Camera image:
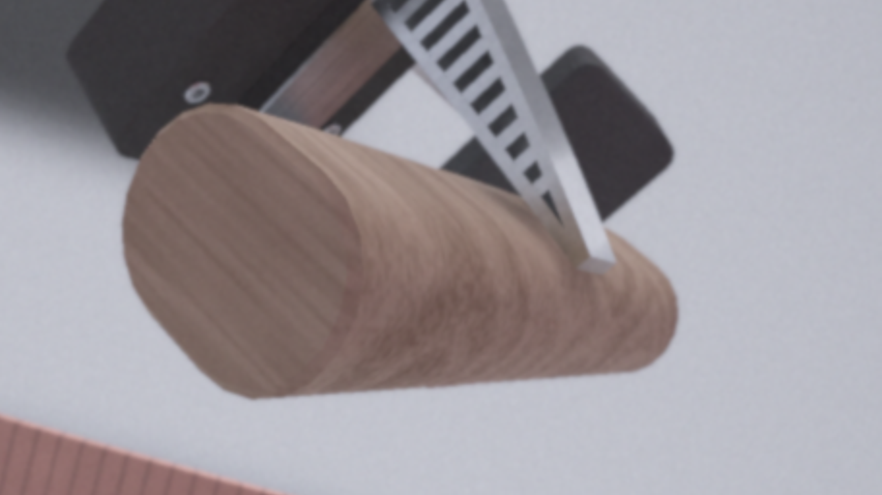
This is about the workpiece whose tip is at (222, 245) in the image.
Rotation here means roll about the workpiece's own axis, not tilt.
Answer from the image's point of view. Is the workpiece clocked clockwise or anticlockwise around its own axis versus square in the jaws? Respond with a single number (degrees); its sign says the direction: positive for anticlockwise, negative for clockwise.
+14.5

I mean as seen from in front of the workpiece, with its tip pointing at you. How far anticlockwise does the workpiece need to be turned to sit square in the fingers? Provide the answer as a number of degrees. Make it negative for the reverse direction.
-14.5

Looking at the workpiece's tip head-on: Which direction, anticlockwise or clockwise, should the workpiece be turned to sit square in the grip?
clockwise
